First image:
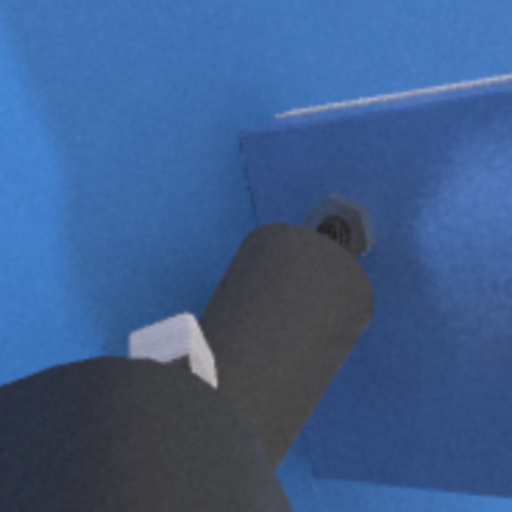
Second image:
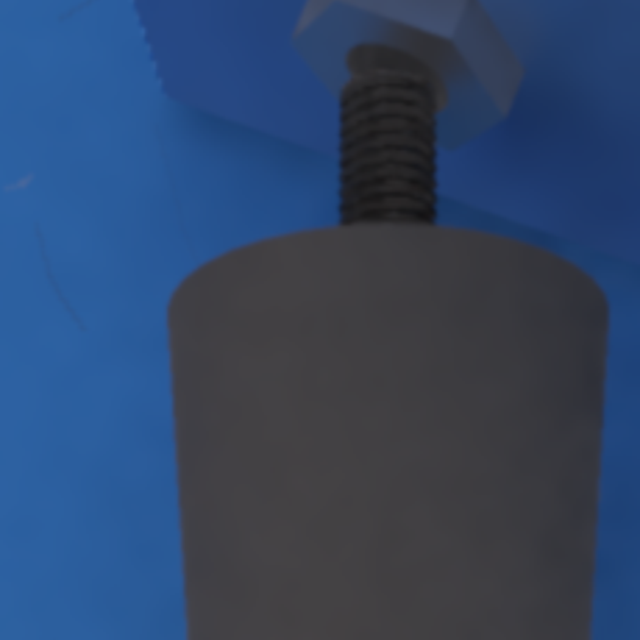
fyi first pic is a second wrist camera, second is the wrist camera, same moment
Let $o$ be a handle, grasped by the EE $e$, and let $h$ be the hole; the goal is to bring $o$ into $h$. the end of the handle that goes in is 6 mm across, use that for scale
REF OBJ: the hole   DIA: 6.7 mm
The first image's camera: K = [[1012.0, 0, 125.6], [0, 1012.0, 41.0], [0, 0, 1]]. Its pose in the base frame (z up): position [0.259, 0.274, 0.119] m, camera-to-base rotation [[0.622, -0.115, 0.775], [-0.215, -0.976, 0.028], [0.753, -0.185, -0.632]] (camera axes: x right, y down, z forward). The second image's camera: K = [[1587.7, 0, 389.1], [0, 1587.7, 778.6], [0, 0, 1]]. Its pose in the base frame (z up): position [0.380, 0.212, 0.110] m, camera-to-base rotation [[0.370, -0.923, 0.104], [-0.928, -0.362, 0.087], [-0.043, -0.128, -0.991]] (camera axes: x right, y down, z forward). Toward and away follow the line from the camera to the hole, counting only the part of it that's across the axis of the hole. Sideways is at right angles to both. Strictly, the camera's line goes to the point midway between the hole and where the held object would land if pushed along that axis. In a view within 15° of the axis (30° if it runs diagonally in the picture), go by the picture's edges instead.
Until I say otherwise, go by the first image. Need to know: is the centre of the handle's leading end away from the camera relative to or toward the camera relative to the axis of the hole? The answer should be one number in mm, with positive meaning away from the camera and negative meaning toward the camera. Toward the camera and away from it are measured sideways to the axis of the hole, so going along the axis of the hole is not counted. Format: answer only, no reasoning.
-0.2

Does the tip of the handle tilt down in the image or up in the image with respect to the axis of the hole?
up

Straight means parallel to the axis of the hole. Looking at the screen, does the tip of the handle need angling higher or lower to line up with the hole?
Lower
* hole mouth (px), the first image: (335, 232)
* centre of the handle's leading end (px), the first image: (333, 232)
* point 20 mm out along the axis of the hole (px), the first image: (282, 262)
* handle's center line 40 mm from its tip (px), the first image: (243, 384)
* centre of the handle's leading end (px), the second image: (387, 93)
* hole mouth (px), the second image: (396, 80)
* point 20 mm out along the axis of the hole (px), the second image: (272, 377)
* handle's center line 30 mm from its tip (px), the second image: (388, 581)
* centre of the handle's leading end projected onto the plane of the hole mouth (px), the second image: (394, 77)
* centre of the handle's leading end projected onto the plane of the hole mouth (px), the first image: (335, 231)
